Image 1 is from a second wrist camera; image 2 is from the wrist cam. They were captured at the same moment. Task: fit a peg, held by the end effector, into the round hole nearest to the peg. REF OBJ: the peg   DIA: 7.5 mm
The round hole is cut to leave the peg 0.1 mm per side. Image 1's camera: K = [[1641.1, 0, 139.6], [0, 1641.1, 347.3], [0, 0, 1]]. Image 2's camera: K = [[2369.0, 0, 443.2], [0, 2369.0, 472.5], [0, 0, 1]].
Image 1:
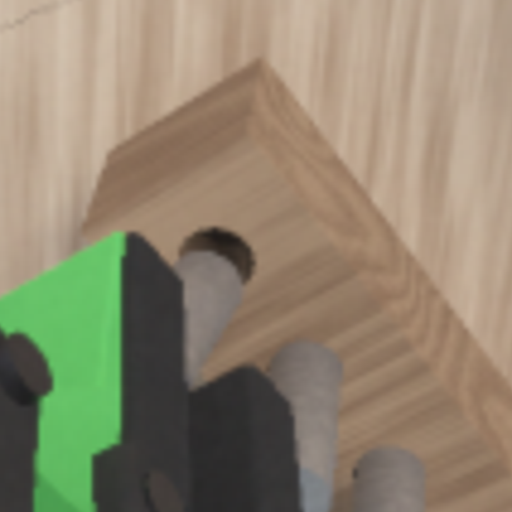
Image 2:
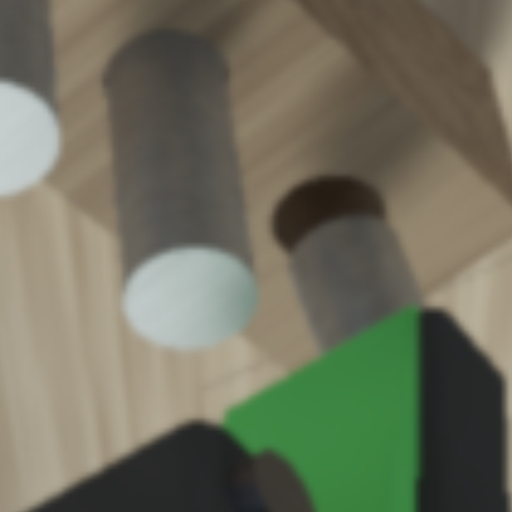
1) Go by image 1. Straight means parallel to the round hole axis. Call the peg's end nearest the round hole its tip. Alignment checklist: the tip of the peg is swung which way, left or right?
right
